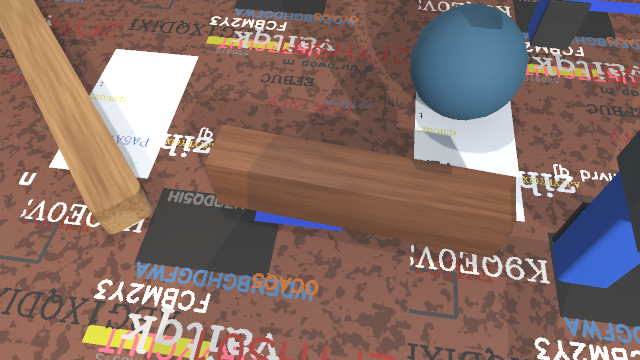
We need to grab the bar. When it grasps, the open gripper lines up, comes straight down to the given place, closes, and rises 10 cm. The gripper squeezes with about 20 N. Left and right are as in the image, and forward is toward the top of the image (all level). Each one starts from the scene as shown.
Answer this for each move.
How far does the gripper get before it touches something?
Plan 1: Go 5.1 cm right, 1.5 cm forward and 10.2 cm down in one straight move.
About 8.3 cm
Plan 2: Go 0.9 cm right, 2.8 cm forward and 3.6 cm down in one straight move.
About 3.1 cm
